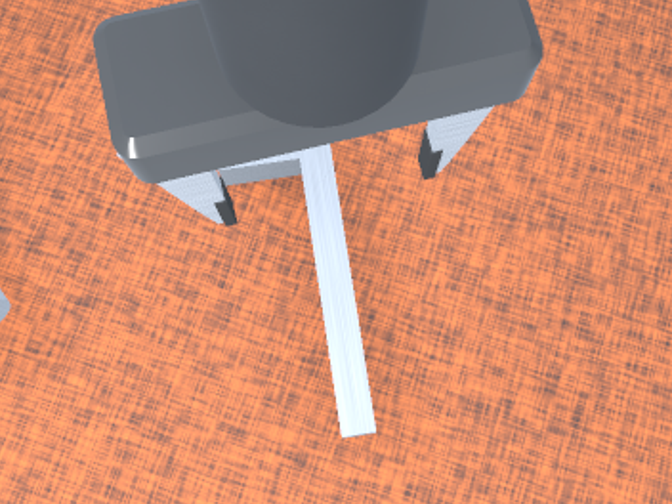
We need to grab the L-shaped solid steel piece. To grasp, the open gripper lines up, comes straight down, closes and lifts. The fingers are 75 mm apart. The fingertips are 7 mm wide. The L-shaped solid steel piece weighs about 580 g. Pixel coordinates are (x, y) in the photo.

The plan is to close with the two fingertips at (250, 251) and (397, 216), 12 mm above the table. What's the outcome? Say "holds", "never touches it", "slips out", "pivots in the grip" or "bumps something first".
holds
